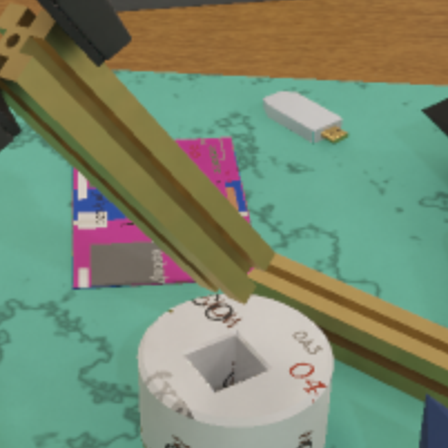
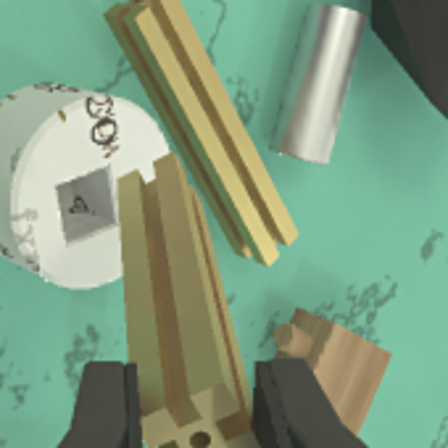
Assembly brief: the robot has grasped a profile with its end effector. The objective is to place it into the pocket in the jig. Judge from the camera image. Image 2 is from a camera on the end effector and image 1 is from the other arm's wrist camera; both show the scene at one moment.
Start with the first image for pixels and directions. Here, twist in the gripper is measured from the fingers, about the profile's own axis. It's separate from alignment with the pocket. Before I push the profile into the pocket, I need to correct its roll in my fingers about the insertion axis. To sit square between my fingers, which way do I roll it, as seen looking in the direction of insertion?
Clockwise
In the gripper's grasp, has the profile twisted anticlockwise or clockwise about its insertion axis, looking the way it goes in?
Anticlockwise
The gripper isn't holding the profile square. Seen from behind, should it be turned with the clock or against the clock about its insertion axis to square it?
It should be turned with the clock.
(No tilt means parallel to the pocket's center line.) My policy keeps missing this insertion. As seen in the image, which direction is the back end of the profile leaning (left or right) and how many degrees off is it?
Left, 27 degrees
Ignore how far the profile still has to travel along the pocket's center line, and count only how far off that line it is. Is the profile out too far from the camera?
Yes
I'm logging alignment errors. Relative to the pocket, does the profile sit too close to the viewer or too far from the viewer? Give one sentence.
It sits too far from the viewer.
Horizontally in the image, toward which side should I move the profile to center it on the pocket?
The left.
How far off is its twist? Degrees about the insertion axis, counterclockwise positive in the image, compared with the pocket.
+19
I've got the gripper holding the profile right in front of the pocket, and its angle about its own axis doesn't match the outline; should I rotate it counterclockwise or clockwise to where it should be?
Rotate it 19° clockwise.
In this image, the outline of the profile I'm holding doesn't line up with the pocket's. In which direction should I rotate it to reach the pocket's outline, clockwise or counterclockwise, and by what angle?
Clockwise, 19°.
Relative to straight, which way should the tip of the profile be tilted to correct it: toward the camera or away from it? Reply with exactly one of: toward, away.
toward
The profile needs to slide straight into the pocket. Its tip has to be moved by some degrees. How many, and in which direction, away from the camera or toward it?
23 degrees, toward the camera.
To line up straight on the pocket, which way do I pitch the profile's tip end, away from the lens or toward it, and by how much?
Toward the lens, 23°
